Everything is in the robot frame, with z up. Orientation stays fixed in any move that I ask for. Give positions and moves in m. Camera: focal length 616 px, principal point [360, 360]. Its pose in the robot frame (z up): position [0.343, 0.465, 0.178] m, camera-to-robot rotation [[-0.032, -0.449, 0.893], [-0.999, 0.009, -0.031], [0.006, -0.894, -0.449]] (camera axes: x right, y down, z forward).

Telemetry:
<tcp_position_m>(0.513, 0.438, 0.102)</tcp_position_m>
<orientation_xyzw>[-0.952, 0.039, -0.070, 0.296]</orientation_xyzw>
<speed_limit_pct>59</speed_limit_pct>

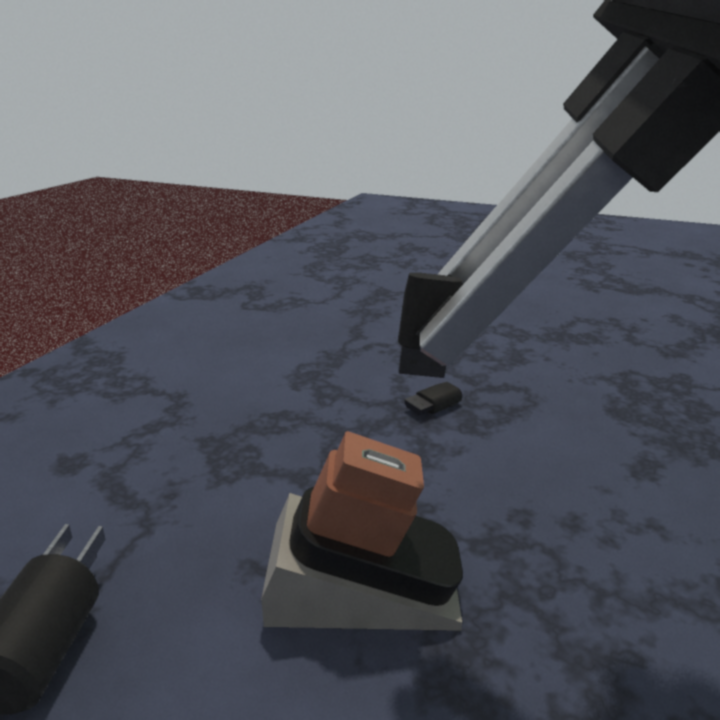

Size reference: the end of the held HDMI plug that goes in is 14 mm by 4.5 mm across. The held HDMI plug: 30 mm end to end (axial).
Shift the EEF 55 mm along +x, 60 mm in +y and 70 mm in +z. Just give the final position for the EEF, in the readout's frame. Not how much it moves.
(0.568, 0.498, 0.172)
